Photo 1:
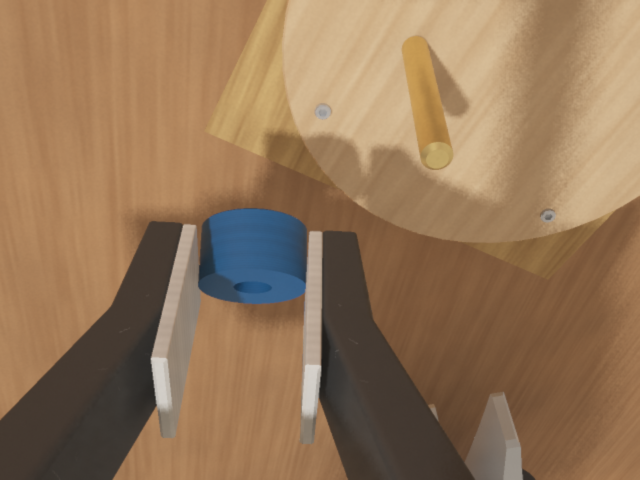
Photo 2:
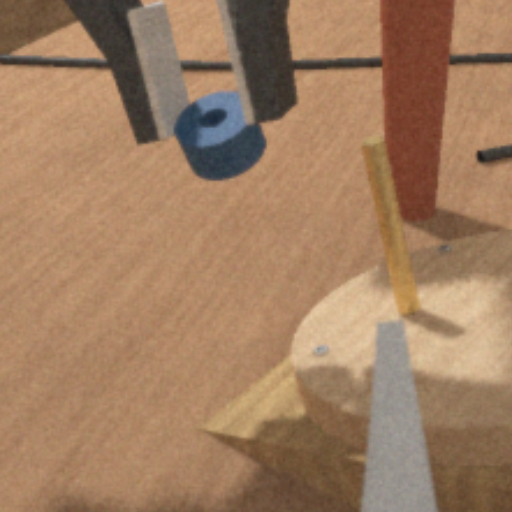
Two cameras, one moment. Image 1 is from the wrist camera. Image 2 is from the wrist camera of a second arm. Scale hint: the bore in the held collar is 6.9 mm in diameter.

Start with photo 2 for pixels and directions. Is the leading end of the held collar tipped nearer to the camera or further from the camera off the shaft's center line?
Further
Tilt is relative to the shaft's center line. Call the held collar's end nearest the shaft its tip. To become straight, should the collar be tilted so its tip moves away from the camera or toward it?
It should be tilted so its tip moves toward the camera.
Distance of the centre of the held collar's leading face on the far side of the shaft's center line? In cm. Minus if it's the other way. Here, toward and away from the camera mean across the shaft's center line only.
-0.44
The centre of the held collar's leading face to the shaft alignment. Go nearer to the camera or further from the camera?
Further
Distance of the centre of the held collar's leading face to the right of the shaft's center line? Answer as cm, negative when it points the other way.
-3.50
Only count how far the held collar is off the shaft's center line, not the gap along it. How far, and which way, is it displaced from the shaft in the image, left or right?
35.0 mm left
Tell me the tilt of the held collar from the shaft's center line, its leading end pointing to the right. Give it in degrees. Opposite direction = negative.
5
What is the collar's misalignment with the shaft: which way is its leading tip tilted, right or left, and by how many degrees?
Right, 5 degrees
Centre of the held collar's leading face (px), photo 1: [254, 229]
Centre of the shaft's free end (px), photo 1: [437, 159]
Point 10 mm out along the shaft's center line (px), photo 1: [444, 191]
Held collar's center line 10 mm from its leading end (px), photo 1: [252, 280]
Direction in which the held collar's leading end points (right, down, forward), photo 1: [0.00, -0.93, 0.37]
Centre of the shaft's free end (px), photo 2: [371, 138]
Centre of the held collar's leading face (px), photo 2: [228, 152]
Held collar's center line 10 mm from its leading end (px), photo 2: [215, 122]
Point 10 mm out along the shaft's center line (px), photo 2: [363, 99]
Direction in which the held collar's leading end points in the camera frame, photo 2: [0.25, 0.76, 0.60]
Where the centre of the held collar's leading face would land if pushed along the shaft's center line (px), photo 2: [233, 174]
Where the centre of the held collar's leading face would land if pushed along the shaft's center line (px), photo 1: [256, 211]
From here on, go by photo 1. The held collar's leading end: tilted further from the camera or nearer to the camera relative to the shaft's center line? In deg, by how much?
28 deg nearer
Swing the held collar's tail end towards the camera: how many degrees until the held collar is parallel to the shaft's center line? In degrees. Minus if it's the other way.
28
